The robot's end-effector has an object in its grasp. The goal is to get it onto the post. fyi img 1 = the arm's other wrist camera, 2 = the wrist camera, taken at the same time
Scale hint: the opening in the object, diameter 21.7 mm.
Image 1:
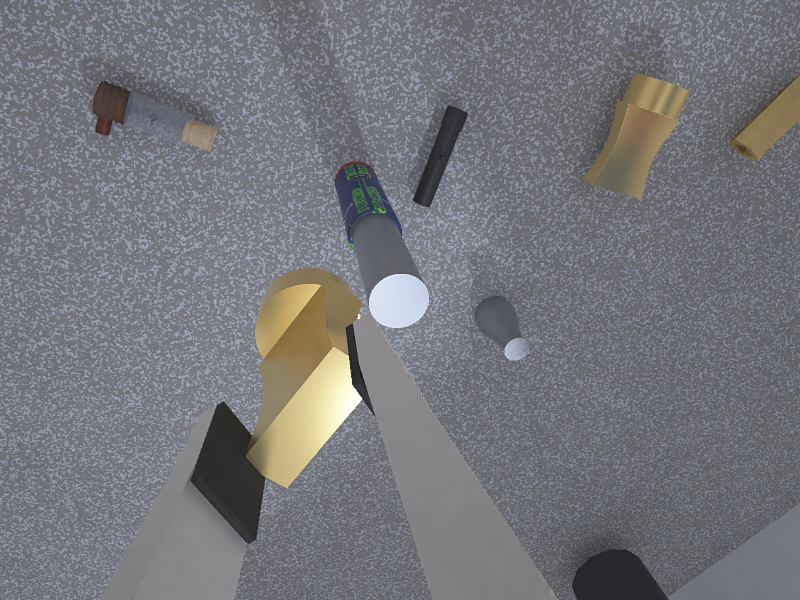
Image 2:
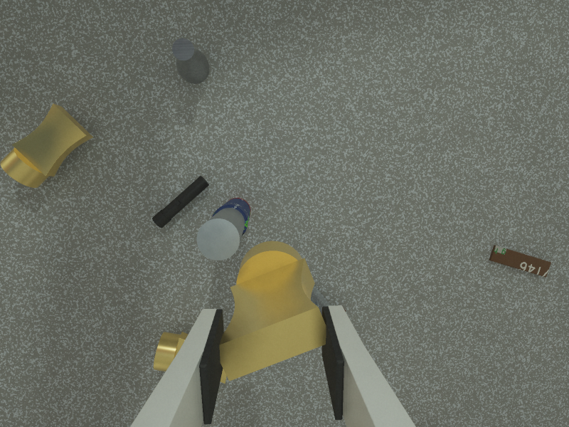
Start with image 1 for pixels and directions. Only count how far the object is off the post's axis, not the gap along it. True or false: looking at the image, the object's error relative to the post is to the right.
False
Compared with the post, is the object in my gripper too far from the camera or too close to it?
It's too close to the camera.
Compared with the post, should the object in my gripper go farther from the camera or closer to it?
It should go farther from the camera.
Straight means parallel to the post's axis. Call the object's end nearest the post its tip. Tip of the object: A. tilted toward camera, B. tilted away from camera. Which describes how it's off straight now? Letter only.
B
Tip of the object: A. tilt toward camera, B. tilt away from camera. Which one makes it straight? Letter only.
A
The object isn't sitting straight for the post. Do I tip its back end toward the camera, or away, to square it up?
Away
